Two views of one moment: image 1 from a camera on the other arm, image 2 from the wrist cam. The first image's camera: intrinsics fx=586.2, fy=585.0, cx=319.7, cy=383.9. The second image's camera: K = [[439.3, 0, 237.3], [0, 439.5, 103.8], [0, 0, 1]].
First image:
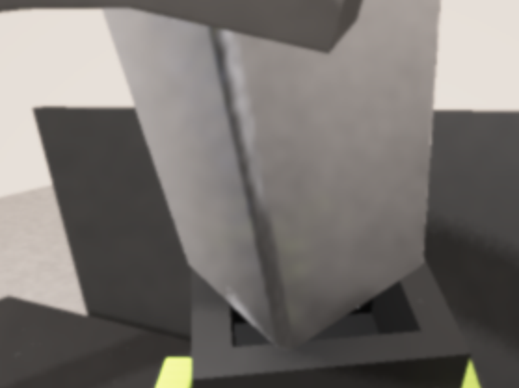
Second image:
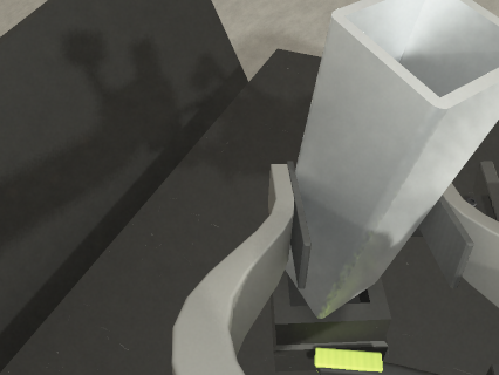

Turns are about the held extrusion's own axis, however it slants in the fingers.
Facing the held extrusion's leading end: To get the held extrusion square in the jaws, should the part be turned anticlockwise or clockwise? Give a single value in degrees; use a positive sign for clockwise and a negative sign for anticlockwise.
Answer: -30
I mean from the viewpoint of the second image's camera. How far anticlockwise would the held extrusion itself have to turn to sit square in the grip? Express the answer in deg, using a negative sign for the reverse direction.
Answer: -30
